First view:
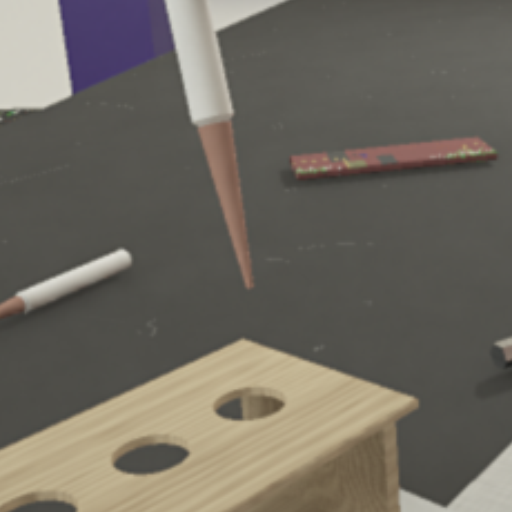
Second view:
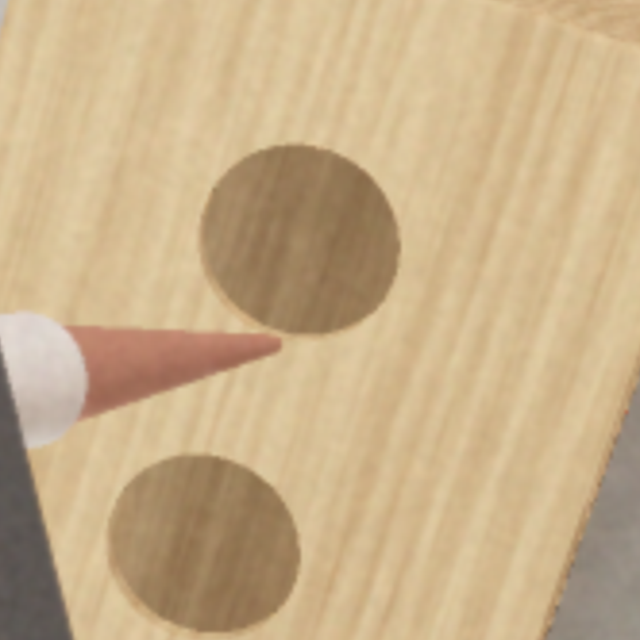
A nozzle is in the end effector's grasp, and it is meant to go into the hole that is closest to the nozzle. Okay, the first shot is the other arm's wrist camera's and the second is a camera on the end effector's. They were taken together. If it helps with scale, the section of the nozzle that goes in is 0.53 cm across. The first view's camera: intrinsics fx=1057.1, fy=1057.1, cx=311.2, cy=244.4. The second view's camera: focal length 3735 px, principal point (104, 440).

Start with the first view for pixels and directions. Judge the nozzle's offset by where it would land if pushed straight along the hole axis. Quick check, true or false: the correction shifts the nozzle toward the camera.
False

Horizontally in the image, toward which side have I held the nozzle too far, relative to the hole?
The right.

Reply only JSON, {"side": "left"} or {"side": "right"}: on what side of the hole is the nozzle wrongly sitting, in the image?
{"side": "right"}

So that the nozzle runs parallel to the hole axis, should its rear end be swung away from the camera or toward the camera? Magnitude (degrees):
17 degrees toward

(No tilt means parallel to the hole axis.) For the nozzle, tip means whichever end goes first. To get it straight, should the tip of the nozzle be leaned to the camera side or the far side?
Lean it 17° to the far side.

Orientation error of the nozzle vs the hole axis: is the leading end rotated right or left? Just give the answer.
Right
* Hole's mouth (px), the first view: (249, 403)
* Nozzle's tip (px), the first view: (250, 287)
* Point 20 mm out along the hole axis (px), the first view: (237, 290)
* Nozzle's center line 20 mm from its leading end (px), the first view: (223, 163)
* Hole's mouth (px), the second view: (298, 244)
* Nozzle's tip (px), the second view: (273, 344)
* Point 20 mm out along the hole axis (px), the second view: (230, 331)
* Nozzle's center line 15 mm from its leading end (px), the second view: (145, 362)
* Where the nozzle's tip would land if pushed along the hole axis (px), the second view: (341, 251)
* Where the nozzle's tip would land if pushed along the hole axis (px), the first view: (262, 406)
